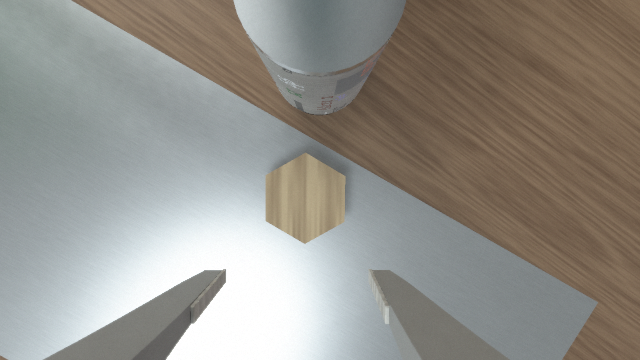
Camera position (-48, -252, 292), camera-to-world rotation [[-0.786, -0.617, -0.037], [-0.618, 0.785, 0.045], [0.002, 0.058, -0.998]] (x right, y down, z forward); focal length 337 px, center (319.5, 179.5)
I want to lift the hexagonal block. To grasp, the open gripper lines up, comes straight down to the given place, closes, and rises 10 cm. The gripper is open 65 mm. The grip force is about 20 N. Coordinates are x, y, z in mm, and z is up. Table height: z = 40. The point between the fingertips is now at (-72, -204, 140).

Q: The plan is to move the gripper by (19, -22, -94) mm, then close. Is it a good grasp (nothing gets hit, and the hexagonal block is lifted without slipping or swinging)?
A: Yes.
